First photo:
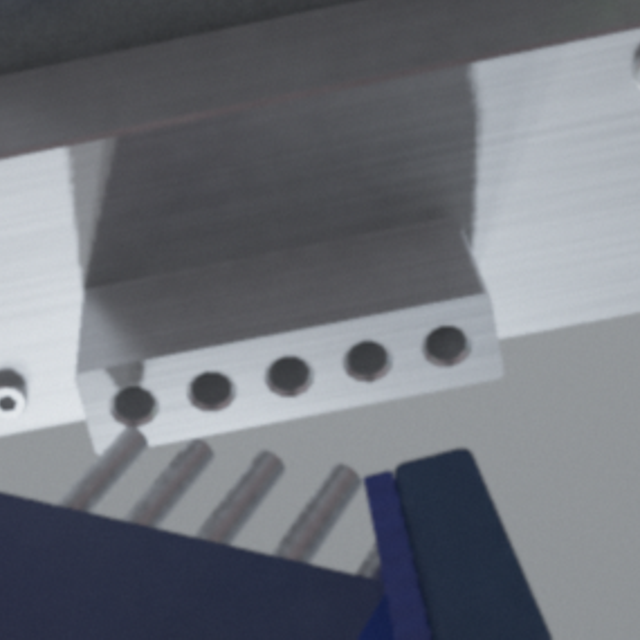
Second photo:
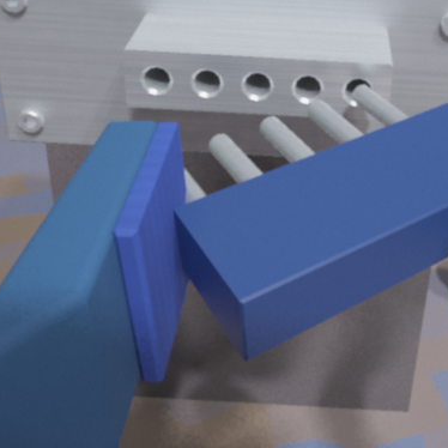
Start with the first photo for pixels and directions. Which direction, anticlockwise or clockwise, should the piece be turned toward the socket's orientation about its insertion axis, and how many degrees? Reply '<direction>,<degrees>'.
clockwise,4
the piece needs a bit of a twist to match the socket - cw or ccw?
cw
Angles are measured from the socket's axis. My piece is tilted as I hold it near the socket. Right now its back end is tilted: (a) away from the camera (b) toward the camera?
a
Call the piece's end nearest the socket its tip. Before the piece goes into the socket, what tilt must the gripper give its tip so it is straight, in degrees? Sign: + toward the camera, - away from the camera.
-2°
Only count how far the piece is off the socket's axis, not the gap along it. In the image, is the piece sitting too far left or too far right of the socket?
Left
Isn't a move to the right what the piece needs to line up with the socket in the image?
Yes
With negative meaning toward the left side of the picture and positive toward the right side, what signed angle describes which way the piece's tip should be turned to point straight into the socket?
-34°
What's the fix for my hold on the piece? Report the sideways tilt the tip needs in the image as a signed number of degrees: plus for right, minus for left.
-34°
